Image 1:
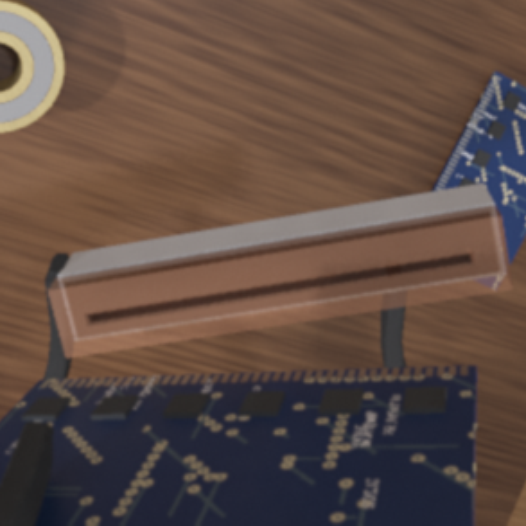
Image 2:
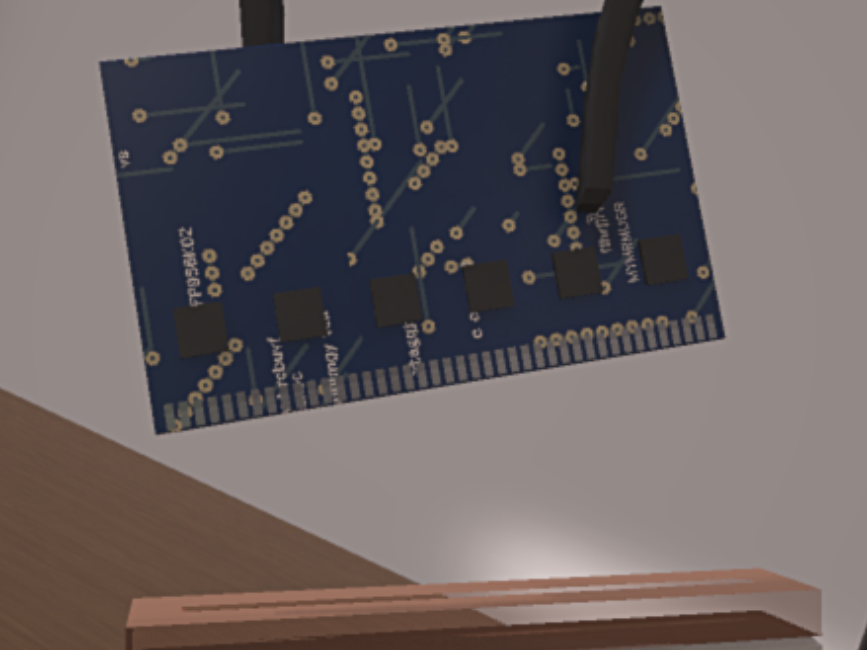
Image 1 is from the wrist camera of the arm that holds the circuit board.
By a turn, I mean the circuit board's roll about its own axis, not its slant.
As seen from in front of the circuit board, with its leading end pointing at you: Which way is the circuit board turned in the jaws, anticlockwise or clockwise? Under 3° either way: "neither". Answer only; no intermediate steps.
clockwise
